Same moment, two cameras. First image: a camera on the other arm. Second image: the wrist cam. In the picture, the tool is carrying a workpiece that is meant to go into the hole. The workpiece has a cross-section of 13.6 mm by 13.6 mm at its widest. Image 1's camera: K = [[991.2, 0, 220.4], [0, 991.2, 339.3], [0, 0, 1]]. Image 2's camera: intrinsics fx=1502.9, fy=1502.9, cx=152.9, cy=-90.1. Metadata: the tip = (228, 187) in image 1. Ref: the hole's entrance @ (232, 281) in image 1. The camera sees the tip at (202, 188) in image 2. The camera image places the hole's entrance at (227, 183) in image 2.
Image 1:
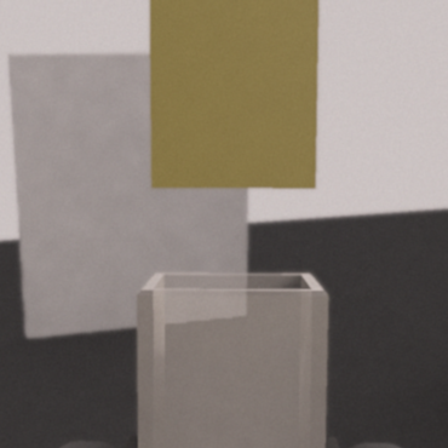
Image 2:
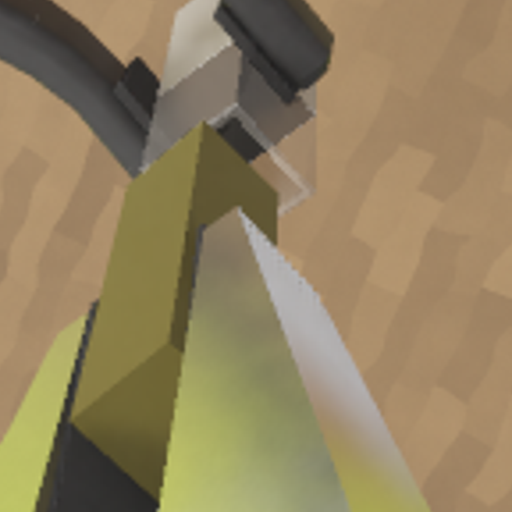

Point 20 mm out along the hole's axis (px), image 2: (218, 263)
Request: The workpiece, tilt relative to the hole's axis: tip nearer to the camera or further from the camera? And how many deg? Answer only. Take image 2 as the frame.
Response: 0°
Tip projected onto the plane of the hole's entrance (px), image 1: (227, 286)
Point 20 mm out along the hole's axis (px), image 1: (233, 64)
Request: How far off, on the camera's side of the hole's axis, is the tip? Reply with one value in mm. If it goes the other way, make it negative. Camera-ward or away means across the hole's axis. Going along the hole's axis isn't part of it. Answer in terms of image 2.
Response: 3.6
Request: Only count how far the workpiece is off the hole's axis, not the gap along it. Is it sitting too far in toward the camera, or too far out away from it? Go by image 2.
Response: Too far in toward the camera
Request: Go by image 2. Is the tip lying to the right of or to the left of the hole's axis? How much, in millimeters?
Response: Left, 3.1 mm
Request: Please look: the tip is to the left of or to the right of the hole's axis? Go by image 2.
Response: Left
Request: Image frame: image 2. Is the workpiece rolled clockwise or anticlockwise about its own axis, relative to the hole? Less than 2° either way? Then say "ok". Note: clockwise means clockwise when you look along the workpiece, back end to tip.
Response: Anticlockwise
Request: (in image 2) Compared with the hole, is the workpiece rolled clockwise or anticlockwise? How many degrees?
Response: Anticlockwise, 4°
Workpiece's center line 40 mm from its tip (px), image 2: (175, 377)
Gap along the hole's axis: 8.9 mm
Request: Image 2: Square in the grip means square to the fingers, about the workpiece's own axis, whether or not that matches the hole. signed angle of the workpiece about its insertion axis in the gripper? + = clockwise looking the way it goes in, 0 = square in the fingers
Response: -4°
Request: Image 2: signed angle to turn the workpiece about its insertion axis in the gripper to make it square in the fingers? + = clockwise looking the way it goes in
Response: +4°
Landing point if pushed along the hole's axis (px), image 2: (207, 156)
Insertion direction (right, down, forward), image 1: [0.00, 0.99, 0.16]
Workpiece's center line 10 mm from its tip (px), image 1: (228, 72)
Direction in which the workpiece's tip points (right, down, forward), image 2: [0.10, -0.30, 0.95]
